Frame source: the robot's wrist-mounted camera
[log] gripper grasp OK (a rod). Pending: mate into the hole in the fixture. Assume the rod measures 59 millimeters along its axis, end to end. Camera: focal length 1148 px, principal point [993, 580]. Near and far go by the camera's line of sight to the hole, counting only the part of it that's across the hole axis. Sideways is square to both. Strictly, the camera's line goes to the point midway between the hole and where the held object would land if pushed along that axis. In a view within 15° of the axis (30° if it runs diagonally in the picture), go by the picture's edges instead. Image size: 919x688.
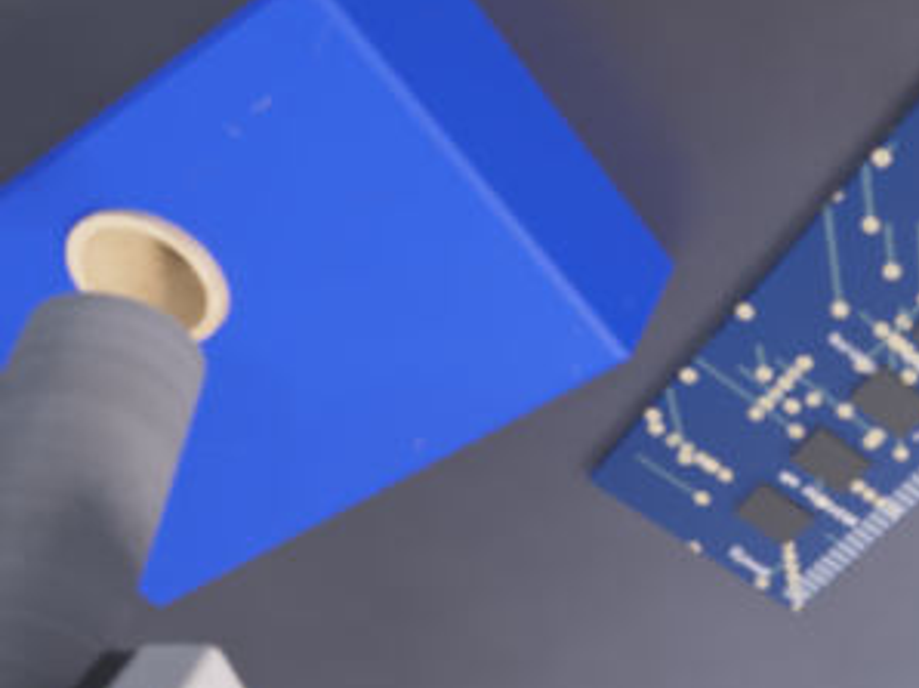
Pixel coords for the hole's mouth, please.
[145, 282]
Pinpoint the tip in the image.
[118, 351]
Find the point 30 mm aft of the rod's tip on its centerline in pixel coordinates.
[11, 627]
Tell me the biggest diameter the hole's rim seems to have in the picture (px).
143 px
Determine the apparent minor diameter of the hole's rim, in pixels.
87 px
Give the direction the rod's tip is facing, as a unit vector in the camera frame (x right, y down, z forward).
[-0.22, -0.76, 0.61]
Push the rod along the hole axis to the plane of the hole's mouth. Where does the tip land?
[288, 205]
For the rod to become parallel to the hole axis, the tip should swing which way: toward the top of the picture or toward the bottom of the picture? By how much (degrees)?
Down, 16°
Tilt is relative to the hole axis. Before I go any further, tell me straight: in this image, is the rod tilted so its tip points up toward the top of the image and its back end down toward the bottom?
Yes
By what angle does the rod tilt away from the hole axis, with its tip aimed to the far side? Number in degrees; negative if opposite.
6
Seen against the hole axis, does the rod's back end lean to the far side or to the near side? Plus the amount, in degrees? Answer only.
Near side, 6°
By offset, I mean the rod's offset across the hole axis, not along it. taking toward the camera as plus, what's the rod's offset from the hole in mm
+21 mm
